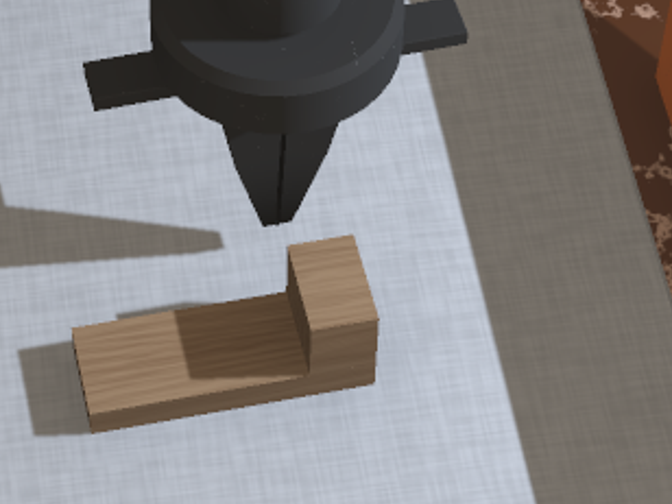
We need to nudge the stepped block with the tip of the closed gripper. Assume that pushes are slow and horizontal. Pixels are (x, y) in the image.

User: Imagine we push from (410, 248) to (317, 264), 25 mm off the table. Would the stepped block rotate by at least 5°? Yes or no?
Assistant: Yes
